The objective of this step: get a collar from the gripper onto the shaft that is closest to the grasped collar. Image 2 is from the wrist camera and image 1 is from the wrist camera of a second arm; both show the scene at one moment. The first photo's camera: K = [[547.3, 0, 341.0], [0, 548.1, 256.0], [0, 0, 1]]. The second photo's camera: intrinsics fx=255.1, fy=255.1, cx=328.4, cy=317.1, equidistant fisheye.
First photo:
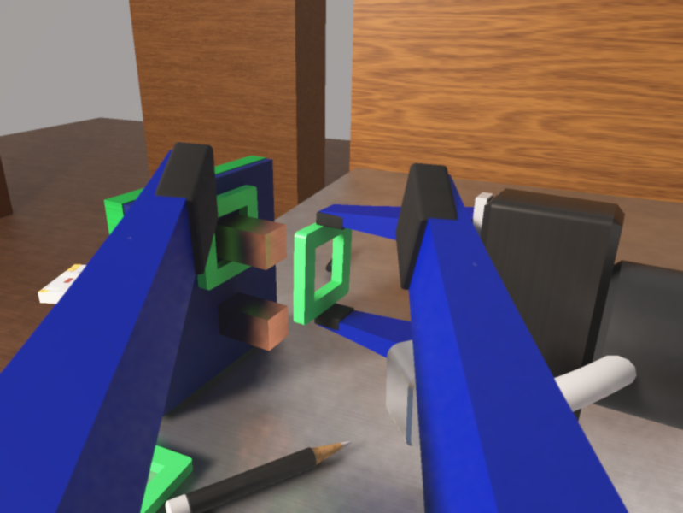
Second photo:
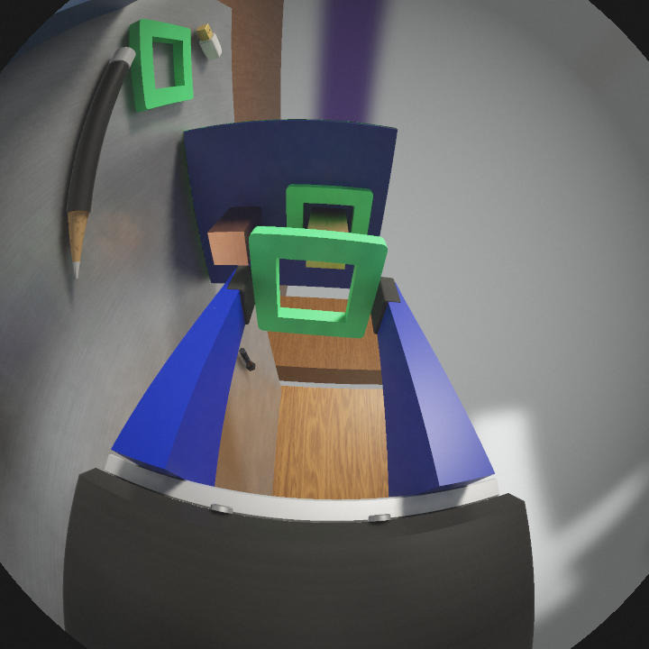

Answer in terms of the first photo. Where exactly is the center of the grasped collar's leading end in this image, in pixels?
(318, 264)
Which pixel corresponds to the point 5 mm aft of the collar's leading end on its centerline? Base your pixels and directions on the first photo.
(326, 266)
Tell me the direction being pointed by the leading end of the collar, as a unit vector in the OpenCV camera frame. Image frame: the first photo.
[-0.88, -0.21, 0.43]
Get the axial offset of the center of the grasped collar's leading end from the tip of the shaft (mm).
30 mm
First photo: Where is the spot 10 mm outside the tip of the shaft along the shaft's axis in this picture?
(289, 249)
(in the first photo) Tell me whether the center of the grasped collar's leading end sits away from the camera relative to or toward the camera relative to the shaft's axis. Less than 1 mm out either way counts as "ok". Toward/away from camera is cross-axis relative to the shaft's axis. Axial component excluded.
away
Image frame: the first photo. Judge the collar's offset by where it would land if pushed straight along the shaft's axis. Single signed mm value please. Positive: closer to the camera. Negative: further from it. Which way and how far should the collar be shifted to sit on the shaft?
2
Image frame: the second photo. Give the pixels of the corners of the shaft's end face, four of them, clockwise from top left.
(306, 232), (348, 234), (344, 269), (306, 267)
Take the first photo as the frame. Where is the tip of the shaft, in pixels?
(276, 246)
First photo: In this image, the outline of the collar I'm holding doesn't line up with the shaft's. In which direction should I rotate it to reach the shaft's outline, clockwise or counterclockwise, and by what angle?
Counterclockwise, 2°.
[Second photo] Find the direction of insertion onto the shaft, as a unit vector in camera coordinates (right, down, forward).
[0.01, -0.70, 0.71]
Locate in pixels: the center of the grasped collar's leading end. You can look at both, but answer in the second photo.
(314, 283)
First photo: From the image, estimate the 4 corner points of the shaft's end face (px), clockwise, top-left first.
(264, 235), (286, 224), (286, 257), (266, 269)
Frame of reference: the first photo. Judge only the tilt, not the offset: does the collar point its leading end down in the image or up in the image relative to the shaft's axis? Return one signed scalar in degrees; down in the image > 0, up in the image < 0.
0
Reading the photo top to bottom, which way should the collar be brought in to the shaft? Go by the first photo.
Toward the top
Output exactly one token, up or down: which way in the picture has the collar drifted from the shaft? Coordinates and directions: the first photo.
down
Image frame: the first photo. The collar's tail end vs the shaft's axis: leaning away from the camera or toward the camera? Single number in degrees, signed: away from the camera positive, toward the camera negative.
0
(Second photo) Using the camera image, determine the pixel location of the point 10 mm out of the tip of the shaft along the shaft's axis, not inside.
(326, 260)
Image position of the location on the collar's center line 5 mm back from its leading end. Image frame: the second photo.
(314, 290)
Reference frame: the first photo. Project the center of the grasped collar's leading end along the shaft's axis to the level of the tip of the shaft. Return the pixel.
(276, 254)
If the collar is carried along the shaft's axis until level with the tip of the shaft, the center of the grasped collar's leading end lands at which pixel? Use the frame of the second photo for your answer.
(317, 251)
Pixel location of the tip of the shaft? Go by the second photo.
(326, 251)
